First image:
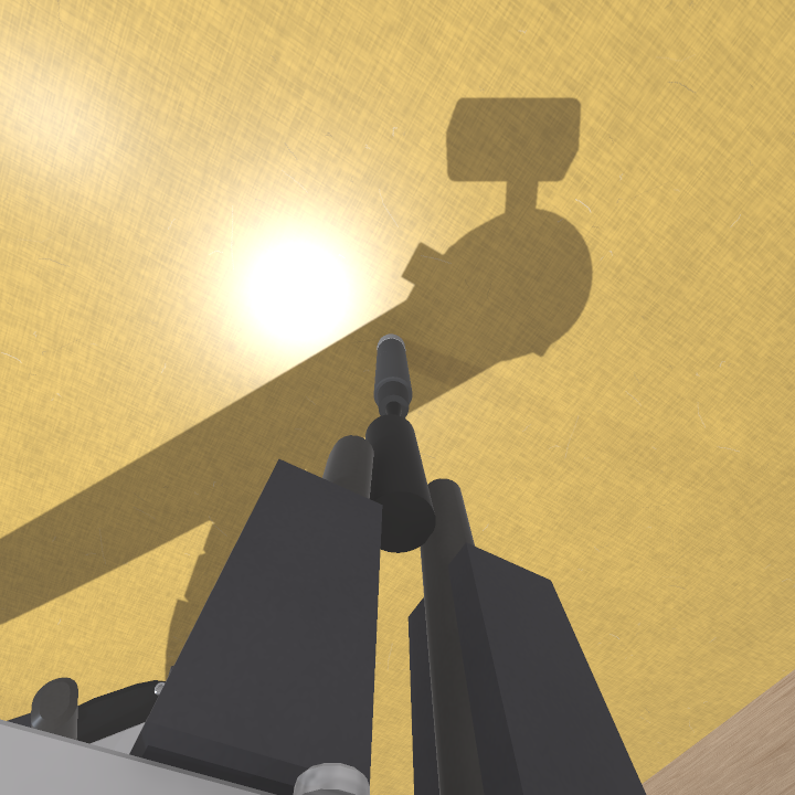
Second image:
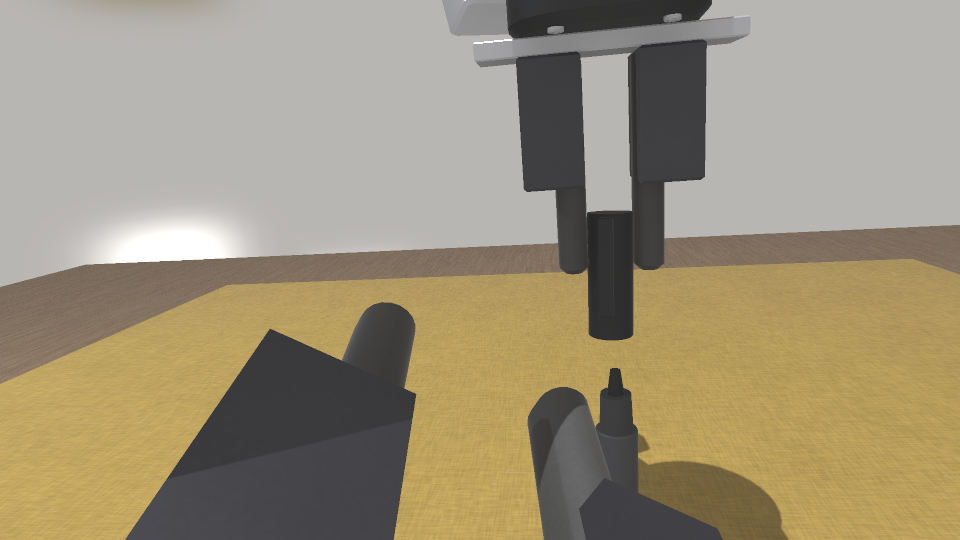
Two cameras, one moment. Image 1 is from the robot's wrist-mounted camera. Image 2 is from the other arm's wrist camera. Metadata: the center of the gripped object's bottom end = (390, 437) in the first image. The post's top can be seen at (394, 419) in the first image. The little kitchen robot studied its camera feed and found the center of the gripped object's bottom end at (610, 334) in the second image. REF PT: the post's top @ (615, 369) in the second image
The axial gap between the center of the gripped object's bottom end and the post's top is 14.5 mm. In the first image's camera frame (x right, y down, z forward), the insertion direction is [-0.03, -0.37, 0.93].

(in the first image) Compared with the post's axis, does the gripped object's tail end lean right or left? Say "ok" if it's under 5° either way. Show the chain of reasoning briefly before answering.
Leading end at (390, 437)
30 mm back along its center line: (395, 485)
If it were straight, that would be at (391, 489)
The difference has a component of 4.3 px right
At about 3.85 px/mm, that's 4.3 / 3.85 = 1.1 mm
Its tail end leans asin(1.1 / 30) = 2° that way, so its leading end points left
Answer: ok
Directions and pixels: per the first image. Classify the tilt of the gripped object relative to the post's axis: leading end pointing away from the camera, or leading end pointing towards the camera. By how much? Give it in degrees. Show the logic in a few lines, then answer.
If it were straight, the gripped object would be seen about 27° from end-on
It's seen about 25° from end-on
Its tail end leans 27 - 25 = 2° towards the camera, so its leading end points away from the camera
Answer: away, 2°
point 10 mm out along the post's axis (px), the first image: (394, 431)
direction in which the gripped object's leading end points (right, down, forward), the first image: [-0.07, -0.34, 0.94]
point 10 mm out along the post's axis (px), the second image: (614, 344)
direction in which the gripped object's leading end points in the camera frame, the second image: [0.05, 0.98, 0.17]
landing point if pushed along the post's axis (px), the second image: (611, 370)
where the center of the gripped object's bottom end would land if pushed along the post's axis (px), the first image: (389, 418)
